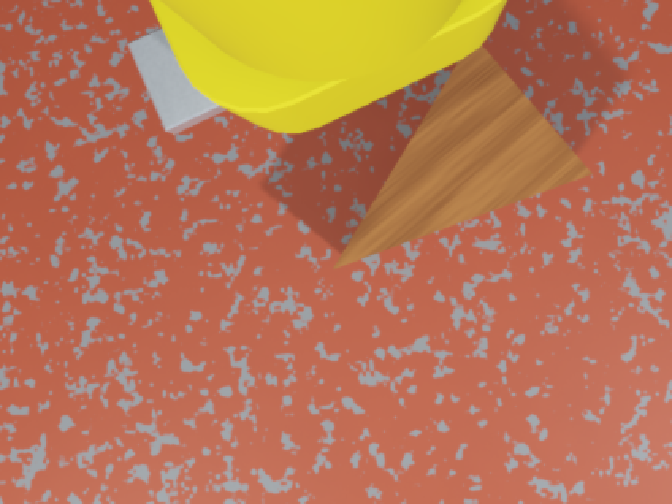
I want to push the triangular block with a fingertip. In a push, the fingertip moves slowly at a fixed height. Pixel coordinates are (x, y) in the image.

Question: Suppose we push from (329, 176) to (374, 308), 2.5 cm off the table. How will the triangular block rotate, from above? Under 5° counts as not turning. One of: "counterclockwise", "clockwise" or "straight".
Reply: counterclockwise
